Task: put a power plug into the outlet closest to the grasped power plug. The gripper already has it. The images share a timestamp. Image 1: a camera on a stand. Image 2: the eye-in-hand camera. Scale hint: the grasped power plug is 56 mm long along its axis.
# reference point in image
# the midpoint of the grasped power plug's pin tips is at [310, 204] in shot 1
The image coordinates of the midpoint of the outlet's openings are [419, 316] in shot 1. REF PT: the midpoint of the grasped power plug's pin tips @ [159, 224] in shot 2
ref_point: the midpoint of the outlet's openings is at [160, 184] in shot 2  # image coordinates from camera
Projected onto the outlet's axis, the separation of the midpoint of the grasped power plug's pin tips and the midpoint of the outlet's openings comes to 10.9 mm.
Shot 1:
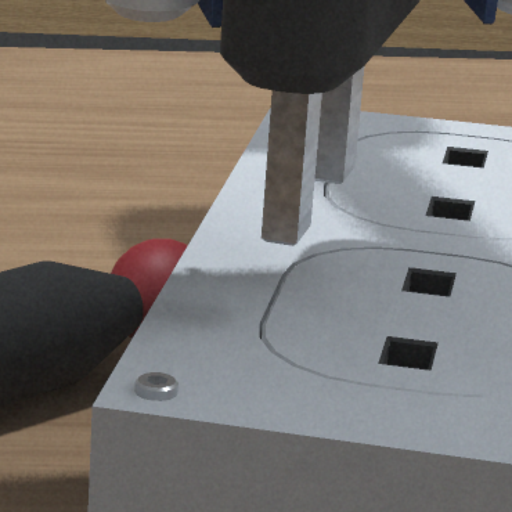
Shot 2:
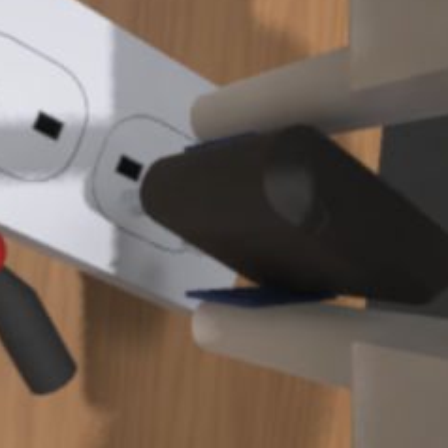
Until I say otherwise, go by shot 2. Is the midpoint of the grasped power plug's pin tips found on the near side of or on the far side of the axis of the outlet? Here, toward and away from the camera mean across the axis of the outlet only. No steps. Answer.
Near side

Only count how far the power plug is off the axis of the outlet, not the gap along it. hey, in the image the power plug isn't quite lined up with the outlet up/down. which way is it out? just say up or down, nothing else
down

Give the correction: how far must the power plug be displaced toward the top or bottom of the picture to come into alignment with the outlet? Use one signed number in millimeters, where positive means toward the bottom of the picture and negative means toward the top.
-10.9 mm

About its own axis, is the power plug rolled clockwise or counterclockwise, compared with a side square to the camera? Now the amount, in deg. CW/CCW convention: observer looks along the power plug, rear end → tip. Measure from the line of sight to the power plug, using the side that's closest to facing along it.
Clockwise, 29.9 degrees
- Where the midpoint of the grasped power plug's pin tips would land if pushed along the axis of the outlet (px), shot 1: [302, 293]
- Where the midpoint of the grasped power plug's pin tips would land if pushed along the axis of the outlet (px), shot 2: [136, 224]
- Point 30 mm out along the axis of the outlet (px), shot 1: [447, 59]
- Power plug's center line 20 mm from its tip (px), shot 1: [324, 33]

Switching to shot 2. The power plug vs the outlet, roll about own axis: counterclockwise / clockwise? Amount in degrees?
Clockwise, 5.2 degrees

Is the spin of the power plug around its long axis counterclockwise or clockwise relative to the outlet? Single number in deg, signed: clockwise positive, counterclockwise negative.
5.2
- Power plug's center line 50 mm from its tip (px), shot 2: [344, 219]

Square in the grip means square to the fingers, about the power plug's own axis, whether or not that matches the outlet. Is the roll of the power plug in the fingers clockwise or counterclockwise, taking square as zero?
Clockwise
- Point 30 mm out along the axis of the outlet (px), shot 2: [239, 172]

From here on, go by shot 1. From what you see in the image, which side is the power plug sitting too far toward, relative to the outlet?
The left

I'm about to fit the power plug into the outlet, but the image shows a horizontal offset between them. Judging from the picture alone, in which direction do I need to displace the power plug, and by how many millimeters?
Right, 13.5 mm.

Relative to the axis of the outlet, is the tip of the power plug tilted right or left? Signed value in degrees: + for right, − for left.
0.0
